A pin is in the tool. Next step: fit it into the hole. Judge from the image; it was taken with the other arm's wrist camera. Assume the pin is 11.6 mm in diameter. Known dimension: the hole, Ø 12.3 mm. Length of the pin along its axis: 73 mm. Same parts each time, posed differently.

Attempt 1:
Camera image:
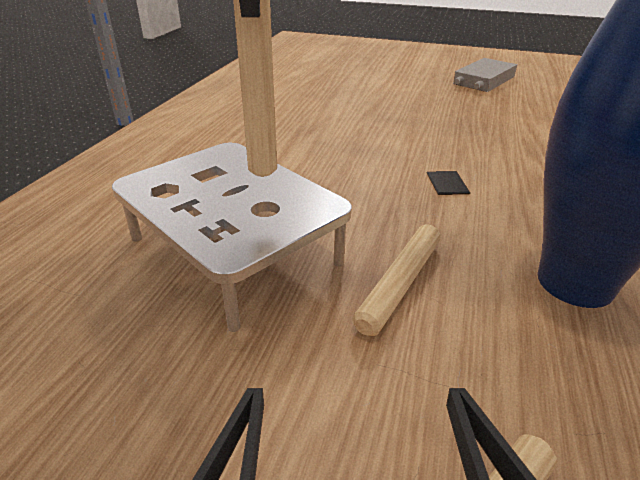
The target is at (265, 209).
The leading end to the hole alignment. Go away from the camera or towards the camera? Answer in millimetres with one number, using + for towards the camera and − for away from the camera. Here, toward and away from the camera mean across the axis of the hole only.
0

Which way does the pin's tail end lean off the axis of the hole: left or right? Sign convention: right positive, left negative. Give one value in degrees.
0.0

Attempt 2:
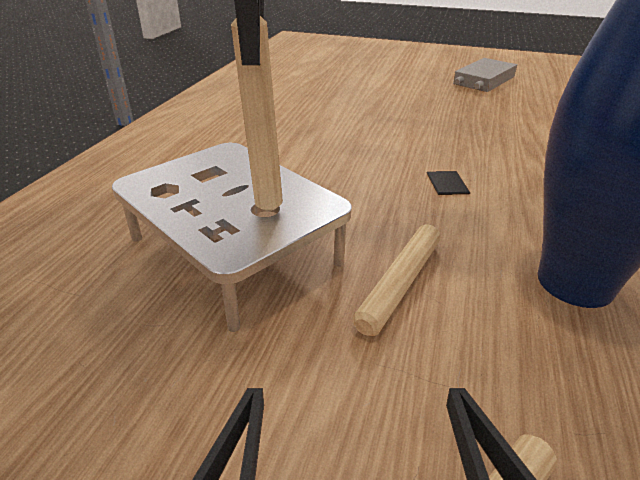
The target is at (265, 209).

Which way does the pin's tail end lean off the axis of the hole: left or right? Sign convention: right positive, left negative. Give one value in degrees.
-2.5

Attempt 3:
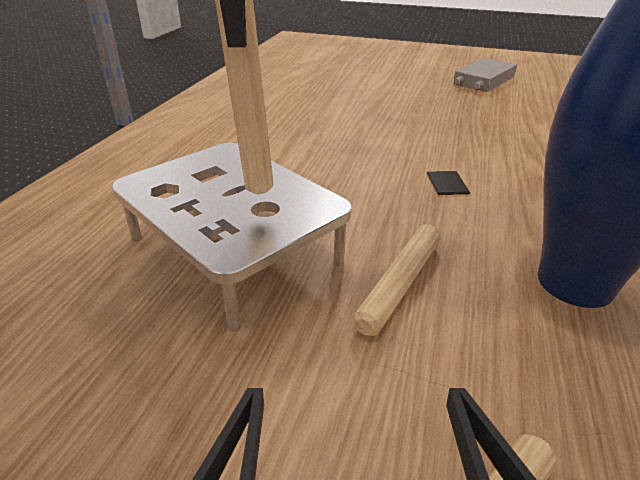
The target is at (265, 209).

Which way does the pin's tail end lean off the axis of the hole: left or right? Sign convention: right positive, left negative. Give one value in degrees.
-3.1

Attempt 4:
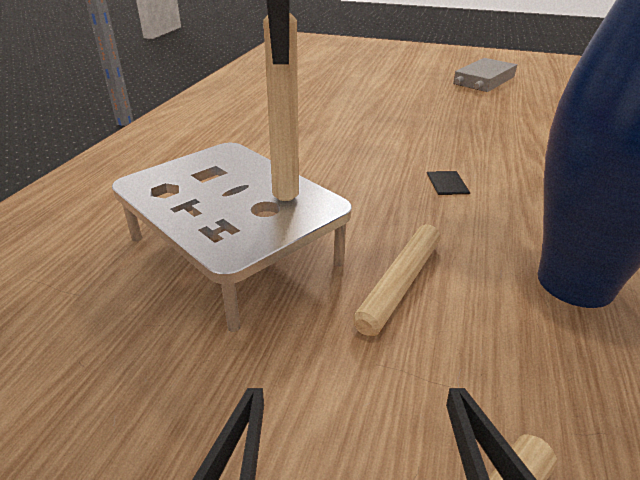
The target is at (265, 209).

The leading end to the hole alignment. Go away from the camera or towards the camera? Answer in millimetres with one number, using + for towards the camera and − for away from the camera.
9

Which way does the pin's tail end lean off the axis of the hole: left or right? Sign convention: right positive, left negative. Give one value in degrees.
0.1

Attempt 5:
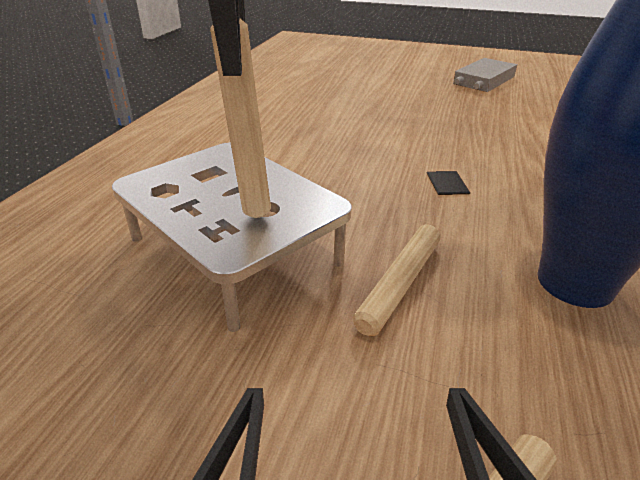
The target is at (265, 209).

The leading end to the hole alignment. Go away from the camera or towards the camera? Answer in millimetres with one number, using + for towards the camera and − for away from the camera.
-6

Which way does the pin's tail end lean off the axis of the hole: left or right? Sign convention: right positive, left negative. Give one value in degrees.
-3.5

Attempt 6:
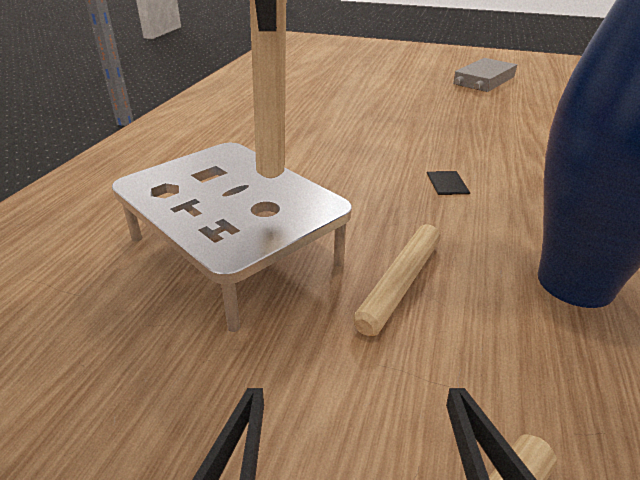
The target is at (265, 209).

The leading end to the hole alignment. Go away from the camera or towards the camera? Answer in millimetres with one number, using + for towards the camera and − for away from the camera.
5

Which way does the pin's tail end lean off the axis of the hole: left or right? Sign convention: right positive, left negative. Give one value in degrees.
2.0

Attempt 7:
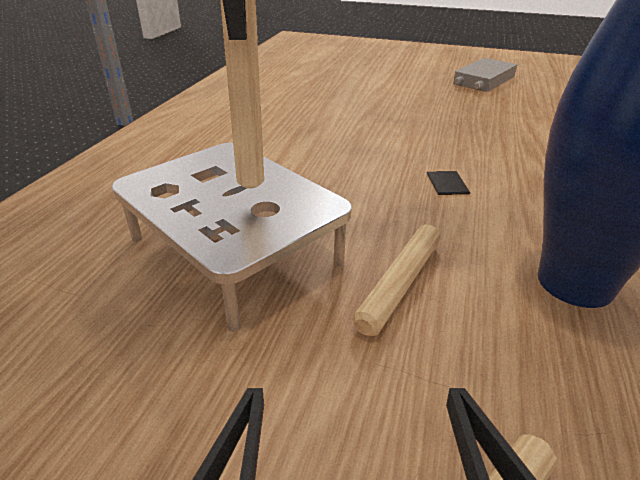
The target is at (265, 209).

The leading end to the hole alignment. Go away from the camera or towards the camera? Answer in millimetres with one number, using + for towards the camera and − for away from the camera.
8

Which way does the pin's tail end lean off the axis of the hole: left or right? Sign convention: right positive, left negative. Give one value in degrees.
0.7

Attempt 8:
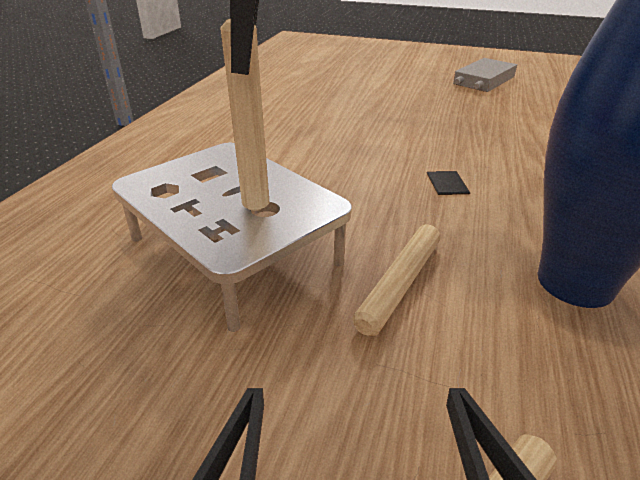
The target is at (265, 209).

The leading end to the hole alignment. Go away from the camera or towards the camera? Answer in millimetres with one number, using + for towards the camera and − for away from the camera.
3

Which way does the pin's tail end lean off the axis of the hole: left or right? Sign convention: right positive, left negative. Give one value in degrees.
-0.9
